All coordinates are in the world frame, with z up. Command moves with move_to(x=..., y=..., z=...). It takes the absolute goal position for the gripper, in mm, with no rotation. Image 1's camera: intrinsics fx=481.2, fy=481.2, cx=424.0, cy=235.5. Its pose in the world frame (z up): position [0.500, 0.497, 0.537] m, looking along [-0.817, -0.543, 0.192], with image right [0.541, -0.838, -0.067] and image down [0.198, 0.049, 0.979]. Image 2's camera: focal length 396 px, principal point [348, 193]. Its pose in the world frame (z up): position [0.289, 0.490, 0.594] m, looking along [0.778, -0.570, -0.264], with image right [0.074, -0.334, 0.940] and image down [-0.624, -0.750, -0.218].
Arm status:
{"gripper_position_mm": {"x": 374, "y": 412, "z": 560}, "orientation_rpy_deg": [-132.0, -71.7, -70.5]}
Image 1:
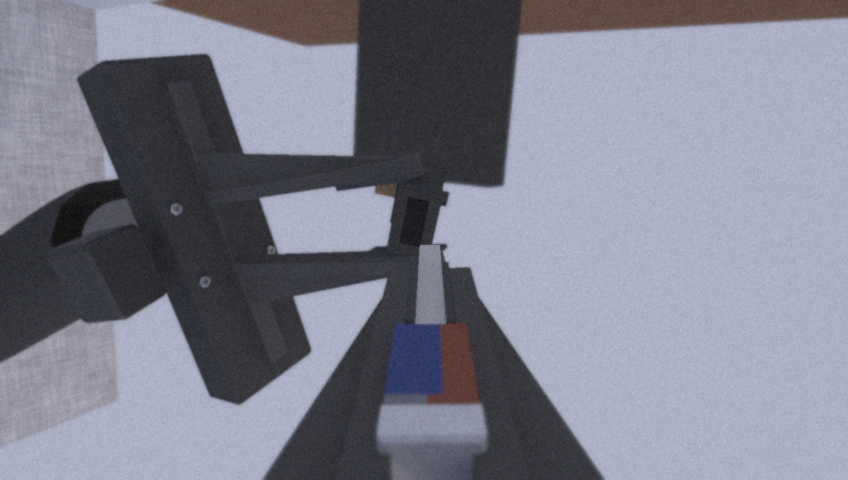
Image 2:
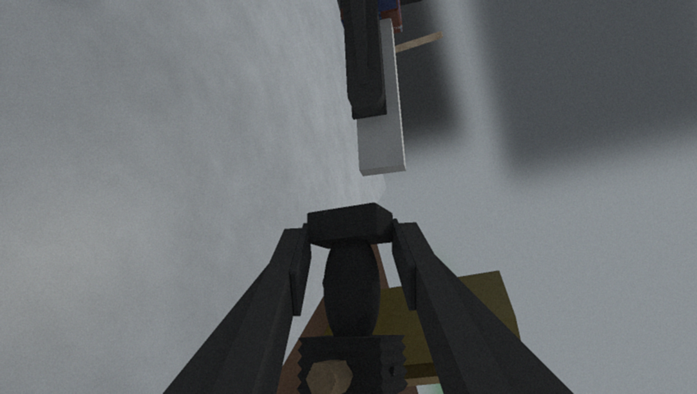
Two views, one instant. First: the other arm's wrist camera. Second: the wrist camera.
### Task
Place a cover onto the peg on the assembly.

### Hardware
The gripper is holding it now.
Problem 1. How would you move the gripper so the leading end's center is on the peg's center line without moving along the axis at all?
move_to(x=376, y=407, z=570)
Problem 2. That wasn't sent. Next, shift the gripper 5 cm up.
move_to(x=374, y=412, z=610)
